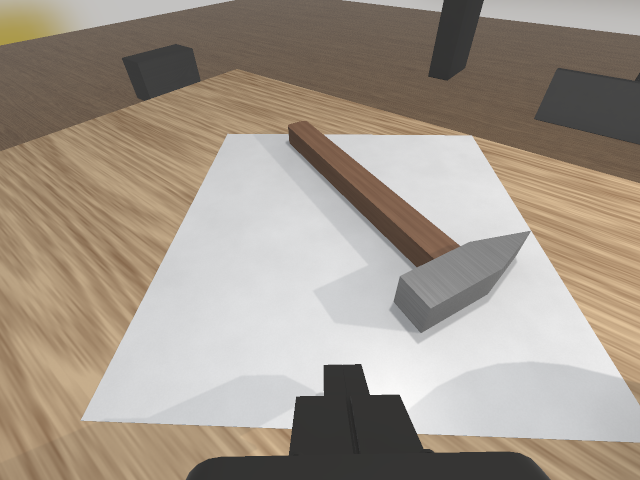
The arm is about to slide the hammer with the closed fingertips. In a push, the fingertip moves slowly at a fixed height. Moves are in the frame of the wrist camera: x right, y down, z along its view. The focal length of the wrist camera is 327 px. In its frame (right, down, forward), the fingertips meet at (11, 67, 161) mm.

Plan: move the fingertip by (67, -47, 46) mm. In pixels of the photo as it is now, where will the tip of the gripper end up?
(443, 271)

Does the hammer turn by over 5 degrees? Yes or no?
Yes

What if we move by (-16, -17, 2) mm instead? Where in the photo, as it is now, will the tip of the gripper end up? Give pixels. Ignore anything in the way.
(309, 339)
